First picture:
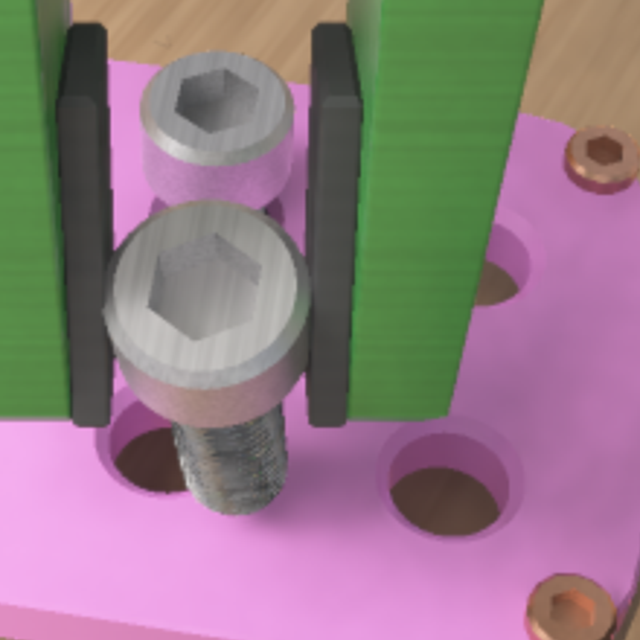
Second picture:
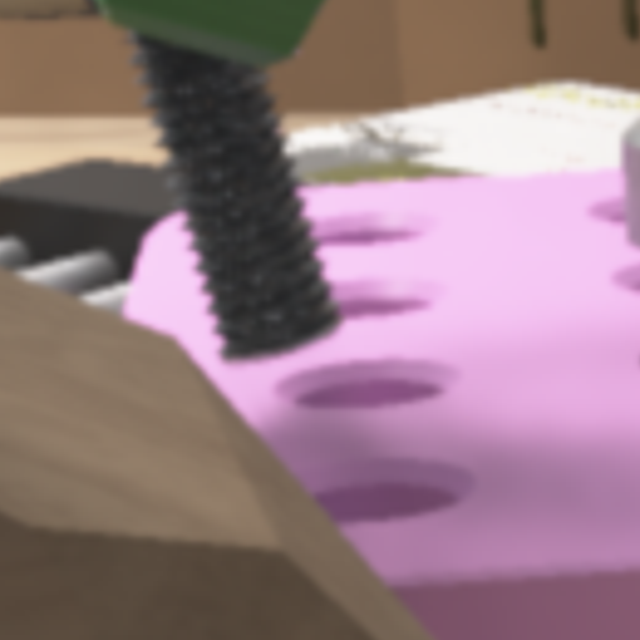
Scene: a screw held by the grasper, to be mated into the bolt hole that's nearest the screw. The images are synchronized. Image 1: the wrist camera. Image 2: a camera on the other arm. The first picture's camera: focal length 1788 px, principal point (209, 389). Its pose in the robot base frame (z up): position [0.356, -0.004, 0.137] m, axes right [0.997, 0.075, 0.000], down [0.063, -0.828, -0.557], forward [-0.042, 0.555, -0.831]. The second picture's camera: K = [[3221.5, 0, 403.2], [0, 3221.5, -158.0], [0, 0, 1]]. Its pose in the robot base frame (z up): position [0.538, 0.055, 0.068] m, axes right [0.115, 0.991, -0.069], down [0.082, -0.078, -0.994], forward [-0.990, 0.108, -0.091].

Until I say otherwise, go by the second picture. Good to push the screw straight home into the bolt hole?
Not yet. Swing the screw's back end 12 degrees right and 2 degrees to the near side, pivoting on its bottom. Shift the screw 4.9 mm right and 6.1 mm to the far side. Then push it straight in.
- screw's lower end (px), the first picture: (236, 468)
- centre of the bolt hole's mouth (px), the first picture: (168, 434)
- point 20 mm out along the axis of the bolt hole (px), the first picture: (162, 281)
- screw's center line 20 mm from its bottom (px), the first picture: (218, 366)
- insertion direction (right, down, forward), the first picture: [0.00, 0.56, 0.83]
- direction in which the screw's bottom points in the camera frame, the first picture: [0.07, 0.37, 0.92]
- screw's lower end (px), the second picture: (282, 344)
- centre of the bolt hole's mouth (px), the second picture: (367, 382)
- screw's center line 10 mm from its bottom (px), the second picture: (234, 182)
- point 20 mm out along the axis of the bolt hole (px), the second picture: (344, 58)
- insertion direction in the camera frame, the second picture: [0.07, 0.99, 0.09]
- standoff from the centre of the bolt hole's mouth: 4.3 mm
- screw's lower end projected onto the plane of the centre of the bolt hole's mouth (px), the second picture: (288, 415)
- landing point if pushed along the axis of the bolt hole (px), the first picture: (235, 497)
